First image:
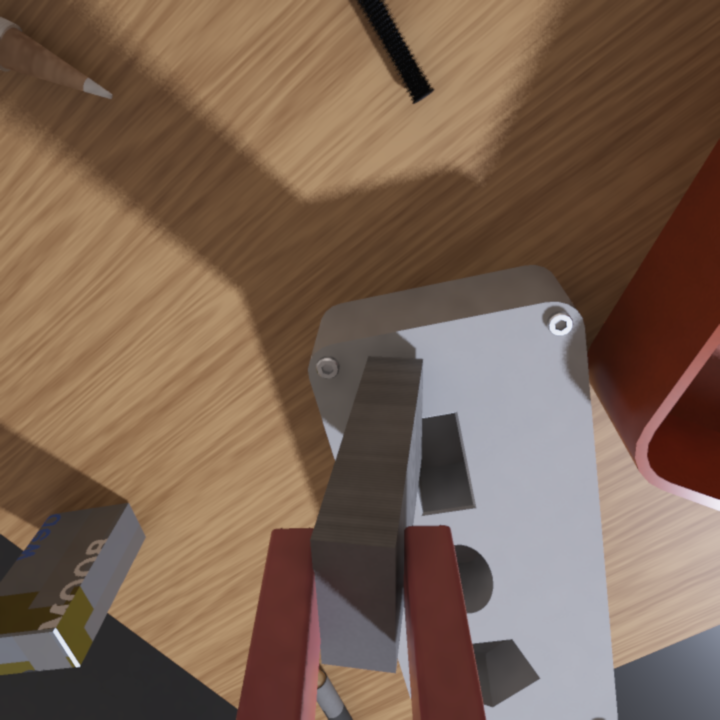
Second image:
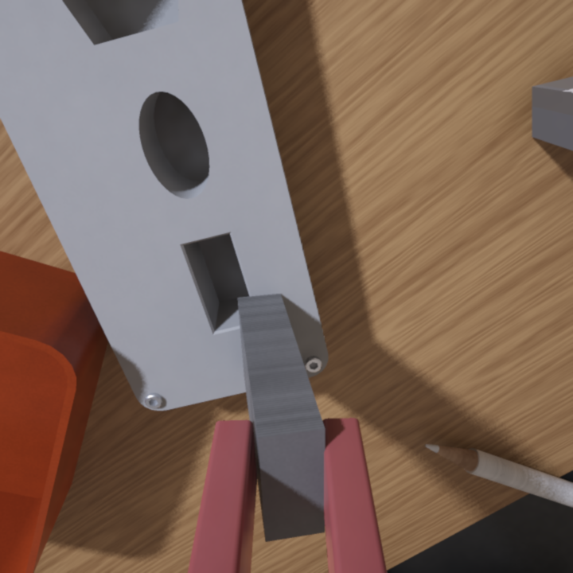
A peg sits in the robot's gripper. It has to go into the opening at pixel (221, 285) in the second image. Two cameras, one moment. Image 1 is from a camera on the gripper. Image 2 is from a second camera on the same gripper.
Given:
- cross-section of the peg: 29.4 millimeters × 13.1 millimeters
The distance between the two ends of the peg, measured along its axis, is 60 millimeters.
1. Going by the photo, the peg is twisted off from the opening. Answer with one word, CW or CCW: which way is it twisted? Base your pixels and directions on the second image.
CW

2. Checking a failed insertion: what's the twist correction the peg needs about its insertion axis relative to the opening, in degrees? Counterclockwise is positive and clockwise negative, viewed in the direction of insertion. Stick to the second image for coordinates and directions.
12°

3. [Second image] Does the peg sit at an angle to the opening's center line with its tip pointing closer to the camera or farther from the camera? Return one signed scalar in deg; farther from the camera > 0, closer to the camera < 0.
2

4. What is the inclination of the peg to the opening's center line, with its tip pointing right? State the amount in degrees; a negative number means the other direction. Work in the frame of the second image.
-6

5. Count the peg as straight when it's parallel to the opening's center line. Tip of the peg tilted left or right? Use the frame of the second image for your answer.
Left

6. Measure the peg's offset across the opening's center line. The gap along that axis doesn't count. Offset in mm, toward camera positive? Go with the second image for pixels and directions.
-16.6 mm

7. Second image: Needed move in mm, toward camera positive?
16.6 mm
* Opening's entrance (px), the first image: (438, 466)
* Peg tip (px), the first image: (395, 409)
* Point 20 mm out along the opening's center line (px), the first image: (443, 519)
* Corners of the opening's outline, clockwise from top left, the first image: (400, 423), (455, 414), (473, 506), (422, 514)
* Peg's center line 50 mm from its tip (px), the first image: (365, 562)
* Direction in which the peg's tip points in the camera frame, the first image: [0.16, -0.47, 0.87]
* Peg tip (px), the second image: (261, 337)
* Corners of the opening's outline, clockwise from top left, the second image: (183, 246), (229, 234), (257, 322), (214, 332)
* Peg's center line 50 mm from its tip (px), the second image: (285, 451)
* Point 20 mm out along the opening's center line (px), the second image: (216, 319)
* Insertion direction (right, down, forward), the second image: [-0.05, -0.44, 0.89]
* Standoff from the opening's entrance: 1.1 mm
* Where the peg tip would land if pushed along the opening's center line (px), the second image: (261, 335)
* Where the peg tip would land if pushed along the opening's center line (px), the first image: (395, 407)
